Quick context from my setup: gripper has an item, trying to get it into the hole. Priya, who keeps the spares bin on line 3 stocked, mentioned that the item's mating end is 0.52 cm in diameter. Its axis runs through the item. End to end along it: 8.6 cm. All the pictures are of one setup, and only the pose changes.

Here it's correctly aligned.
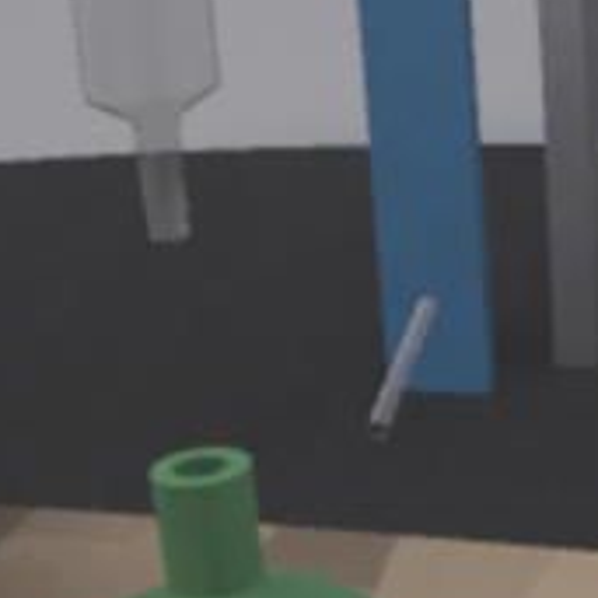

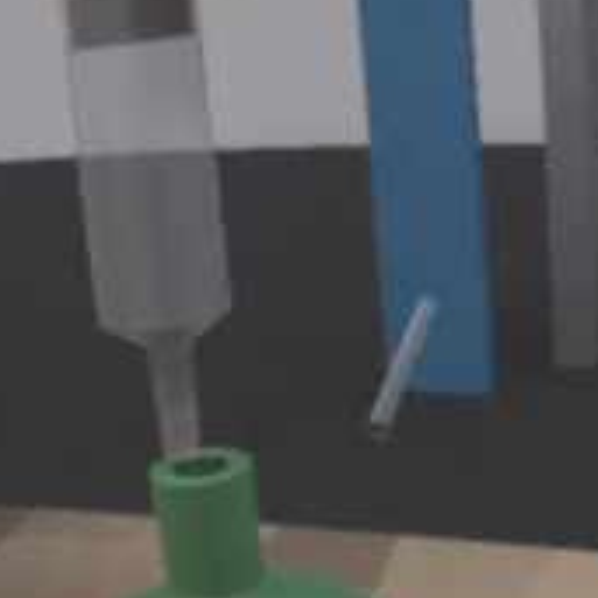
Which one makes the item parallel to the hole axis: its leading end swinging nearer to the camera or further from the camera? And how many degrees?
Further, 4°
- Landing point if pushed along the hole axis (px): (185, 468)

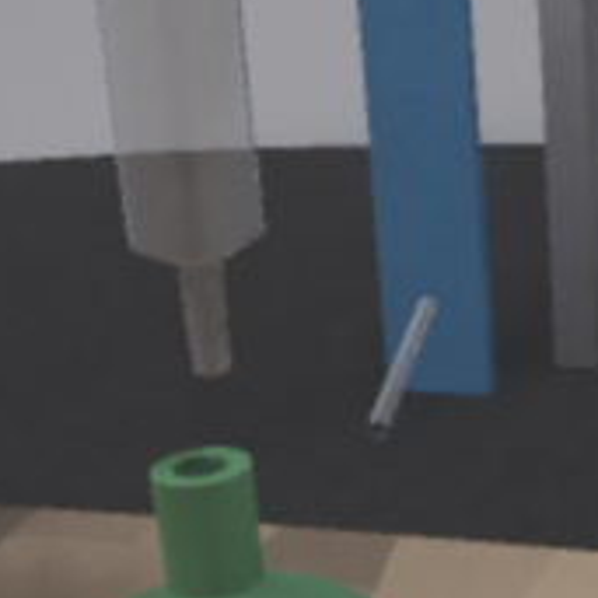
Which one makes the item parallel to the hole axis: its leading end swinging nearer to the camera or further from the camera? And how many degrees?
Nearer, 7°
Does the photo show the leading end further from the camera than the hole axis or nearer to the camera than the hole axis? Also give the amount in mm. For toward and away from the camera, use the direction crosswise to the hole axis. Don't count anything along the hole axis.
Further, 1 mm
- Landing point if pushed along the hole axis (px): (224, 459)

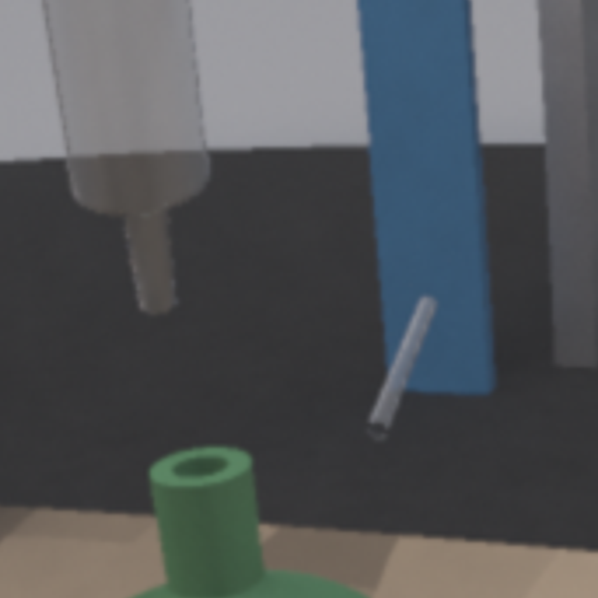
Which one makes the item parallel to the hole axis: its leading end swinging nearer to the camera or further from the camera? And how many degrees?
Nearer, 19°
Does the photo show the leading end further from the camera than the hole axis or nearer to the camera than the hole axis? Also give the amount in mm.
Further, 4 mm
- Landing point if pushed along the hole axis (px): (179, 457)

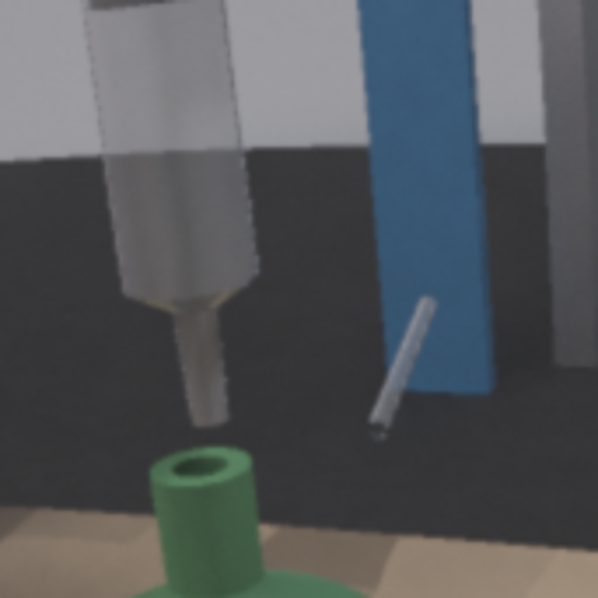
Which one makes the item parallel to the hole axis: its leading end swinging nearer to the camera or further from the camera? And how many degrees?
0°
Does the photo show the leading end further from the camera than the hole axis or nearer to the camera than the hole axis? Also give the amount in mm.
Nearer, 3 mm
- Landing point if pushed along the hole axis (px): (217, 473)

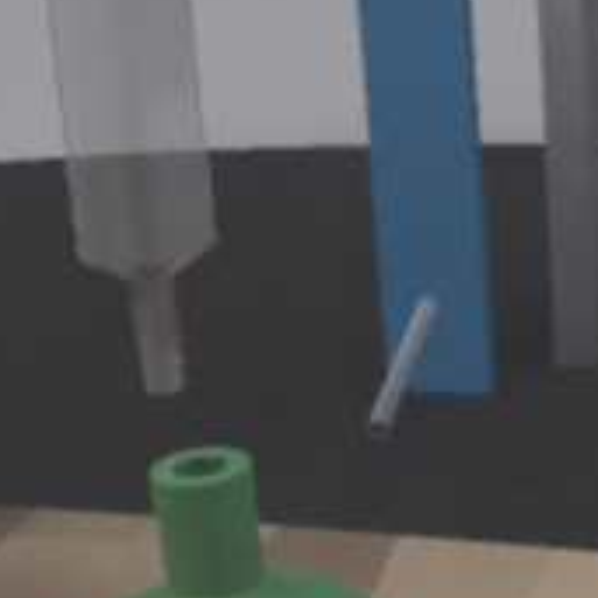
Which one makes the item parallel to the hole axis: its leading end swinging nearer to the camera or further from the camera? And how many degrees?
Nearer, 2°
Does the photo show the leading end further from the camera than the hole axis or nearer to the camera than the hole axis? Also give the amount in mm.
Nearer, 2 mm
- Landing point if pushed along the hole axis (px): (177, 474)

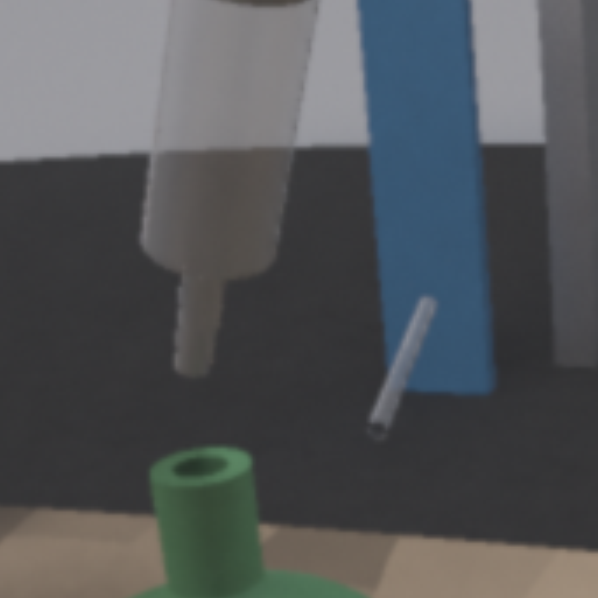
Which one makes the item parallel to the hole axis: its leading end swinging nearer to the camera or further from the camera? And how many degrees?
Nearer, 18°
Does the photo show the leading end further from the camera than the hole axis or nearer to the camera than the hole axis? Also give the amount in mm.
Further, 4 mm
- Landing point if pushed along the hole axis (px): (203, 453)

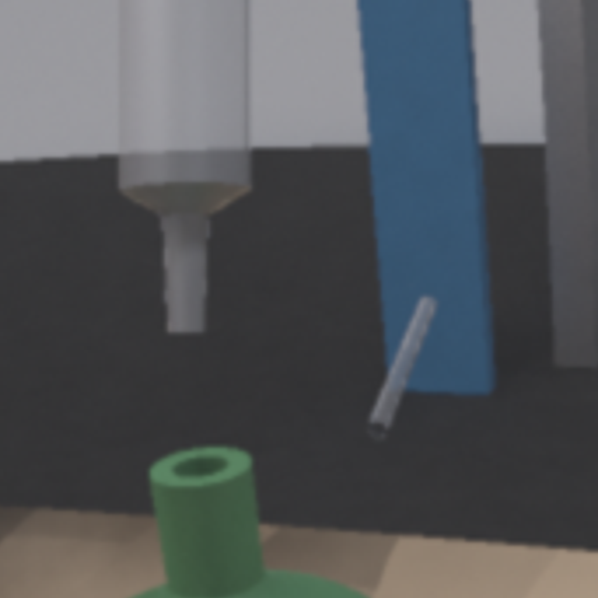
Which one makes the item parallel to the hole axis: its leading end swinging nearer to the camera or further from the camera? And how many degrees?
Further, 17°
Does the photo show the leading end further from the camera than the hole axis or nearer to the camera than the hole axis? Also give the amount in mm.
Further, 2 mm
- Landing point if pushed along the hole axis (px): (203, 460)
